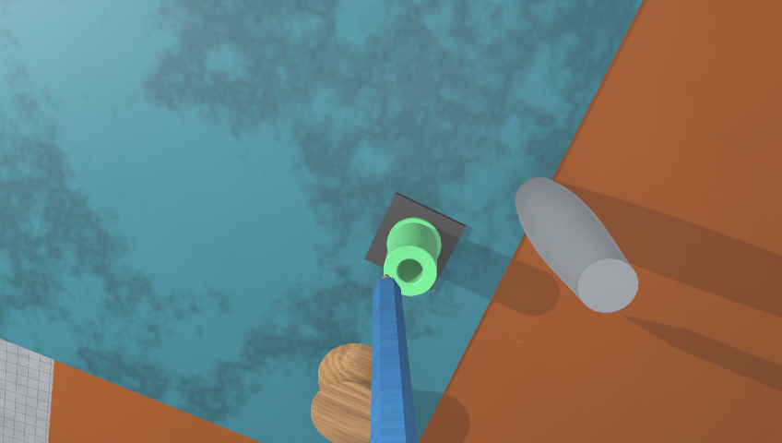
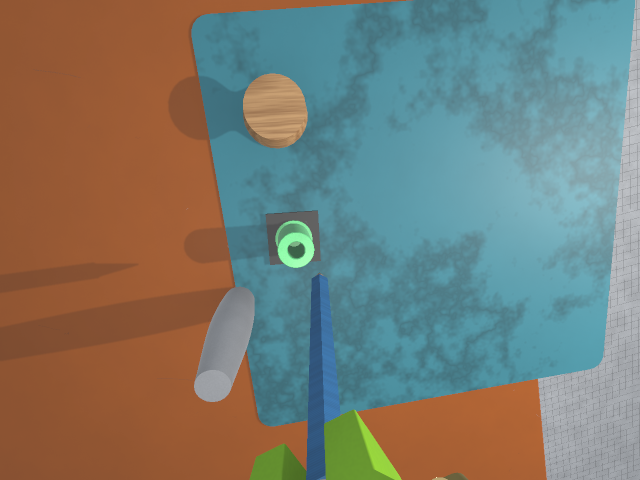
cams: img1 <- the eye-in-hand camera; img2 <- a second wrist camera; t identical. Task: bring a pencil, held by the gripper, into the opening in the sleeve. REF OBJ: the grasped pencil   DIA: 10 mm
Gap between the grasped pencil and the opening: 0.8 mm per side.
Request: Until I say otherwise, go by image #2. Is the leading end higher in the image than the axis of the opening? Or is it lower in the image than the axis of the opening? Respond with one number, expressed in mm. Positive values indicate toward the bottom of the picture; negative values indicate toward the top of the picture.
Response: 6
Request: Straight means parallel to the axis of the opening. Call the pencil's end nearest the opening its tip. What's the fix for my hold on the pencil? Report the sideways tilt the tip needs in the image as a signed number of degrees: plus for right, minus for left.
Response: -6°
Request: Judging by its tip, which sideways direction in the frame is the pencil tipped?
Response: Right
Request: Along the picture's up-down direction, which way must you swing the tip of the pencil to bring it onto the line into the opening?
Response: Downward
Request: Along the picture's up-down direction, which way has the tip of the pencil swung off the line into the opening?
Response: Upward
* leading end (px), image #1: [386, 275]
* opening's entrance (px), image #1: [410, 271]
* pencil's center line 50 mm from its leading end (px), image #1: [389, 338]
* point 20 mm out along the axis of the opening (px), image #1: [407, 289]
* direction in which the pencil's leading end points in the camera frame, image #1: [-0.02, -0.27, 0.96]
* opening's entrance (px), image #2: [296, 250]
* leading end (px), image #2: [319, 273]
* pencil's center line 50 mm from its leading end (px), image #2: [320, 314]
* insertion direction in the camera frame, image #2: [-0.12, -0.21, 0.97]
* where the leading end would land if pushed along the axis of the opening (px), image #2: [314, 258]
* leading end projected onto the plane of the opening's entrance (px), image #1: [393, 247]
